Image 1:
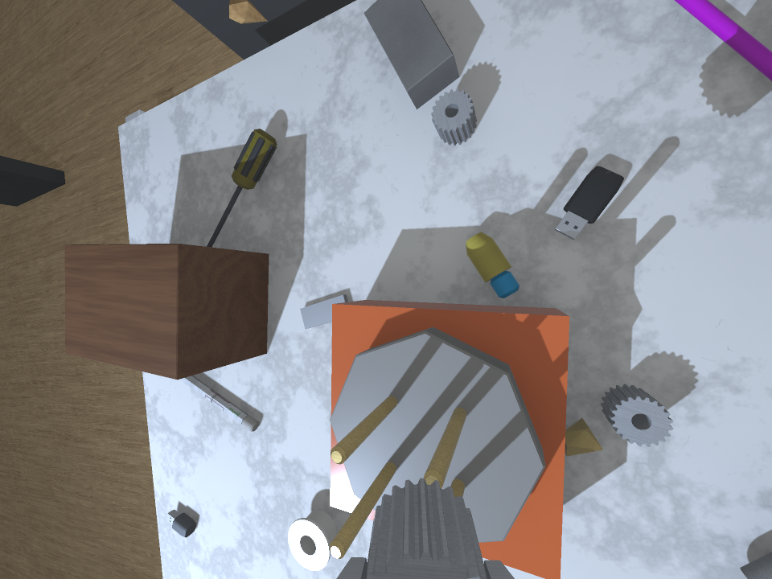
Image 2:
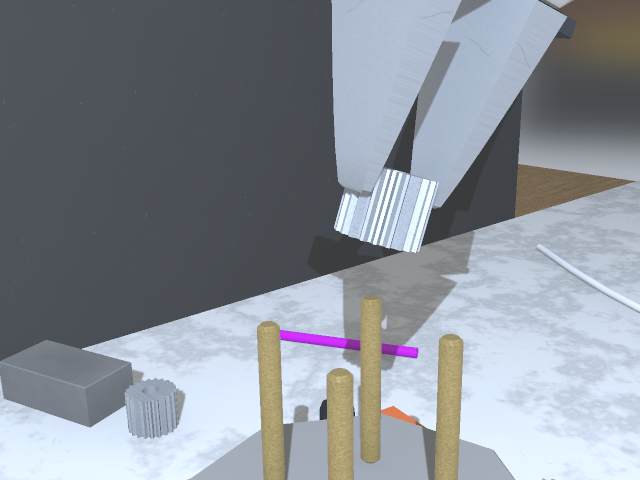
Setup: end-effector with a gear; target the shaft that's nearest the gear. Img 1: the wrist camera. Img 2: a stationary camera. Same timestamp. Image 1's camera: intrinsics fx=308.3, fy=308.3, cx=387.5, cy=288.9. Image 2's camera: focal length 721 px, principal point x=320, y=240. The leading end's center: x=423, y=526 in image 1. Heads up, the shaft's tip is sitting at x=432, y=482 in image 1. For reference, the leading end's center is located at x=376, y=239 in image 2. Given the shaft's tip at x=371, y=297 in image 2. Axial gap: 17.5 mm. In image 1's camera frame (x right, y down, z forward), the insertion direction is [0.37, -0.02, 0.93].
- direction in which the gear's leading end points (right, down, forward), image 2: [-0.26, 0.96, 0.14]
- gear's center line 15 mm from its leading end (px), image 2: x=390, y=189
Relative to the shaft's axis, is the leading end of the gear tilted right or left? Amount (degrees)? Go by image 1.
left, 17°
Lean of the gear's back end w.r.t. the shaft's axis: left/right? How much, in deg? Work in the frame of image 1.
right, 17°
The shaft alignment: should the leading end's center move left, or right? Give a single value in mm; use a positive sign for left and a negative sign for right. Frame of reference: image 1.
+1.7
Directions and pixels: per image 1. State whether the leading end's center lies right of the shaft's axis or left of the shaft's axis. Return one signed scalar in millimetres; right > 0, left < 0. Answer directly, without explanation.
+1.7
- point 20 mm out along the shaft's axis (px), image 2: x=371, y=231
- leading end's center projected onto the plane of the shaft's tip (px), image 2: x=376, y=296
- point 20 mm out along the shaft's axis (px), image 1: x=413, y=531
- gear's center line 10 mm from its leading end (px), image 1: x=424, y=563
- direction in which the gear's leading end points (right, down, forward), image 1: [0.07, -0.06, 1.00]
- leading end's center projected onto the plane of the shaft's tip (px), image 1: x=438, y=484
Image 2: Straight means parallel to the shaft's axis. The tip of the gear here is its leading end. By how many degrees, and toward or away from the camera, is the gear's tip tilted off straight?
9 degrees, toward the camera.
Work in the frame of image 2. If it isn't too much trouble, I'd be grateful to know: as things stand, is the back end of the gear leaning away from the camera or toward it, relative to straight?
Away
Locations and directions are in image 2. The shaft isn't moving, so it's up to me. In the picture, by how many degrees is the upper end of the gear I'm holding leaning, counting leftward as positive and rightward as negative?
-15°
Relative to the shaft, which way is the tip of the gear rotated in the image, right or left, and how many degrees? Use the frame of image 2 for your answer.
Left, 15 degrees
